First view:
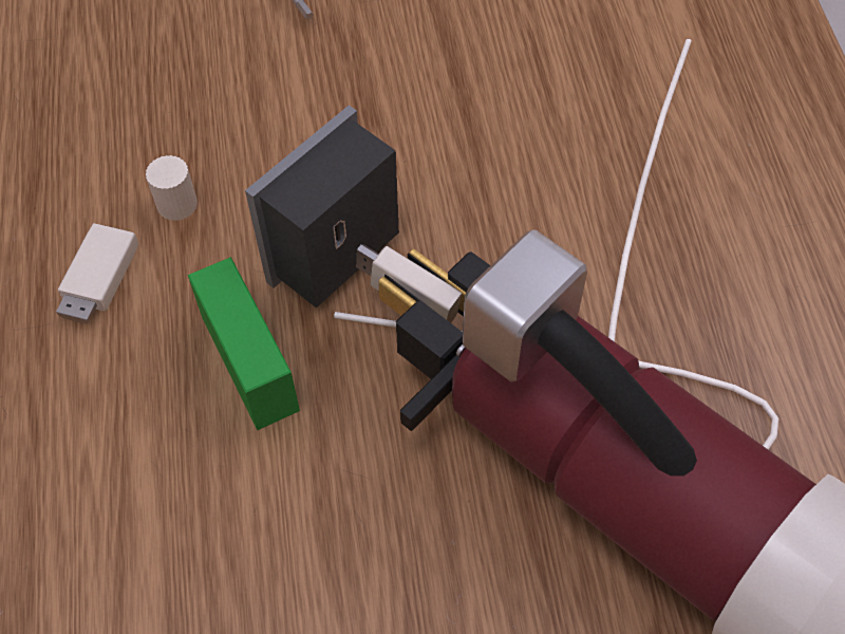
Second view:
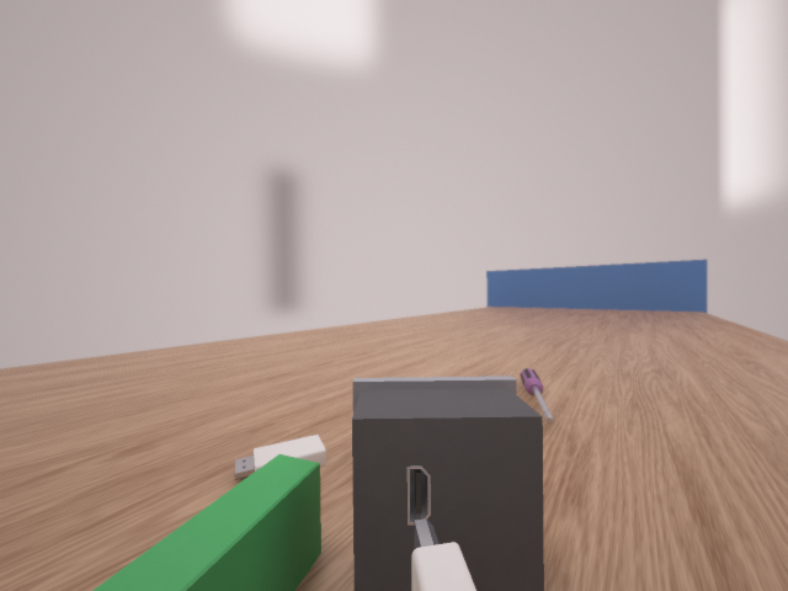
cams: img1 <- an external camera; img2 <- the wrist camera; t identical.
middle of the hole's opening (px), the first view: [340, 233]
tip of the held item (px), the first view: [359, 254]
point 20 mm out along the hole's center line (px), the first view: [376, 261]
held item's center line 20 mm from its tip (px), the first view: [401, 280]
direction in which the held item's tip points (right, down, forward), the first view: [-0.83, -0.52, 0.19]
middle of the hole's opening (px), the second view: [419, 495]
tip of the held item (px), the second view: [423, 545]
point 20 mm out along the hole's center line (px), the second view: [428, 563]
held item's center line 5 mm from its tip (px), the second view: [429, 566]
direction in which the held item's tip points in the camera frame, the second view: [-0.15, -0.11, 0.98]
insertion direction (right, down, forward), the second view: [0.00, -0.01, 1.00]
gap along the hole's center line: 10 mm
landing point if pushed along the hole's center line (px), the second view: [419, 512]
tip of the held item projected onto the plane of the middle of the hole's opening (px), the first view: [340, 240]

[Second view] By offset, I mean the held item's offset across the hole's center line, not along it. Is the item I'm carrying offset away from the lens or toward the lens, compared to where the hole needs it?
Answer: It's offset away from the lens.

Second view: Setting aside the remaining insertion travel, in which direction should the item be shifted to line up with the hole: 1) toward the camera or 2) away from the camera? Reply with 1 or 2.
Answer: 1

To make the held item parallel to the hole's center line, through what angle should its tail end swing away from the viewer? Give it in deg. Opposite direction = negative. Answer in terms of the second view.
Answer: -7

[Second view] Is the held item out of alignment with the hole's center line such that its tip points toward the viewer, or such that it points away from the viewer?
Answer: toward

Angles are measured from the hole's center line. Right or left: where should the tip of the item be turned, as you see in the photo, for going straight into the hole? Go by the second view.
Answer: right

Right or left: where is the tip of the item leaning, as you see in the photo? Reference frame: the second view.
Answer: left

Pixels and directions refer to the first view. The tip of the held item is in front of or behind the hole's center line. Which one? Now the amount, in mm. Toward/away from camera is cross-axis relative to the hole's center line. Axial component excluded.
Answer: 4 mm behind
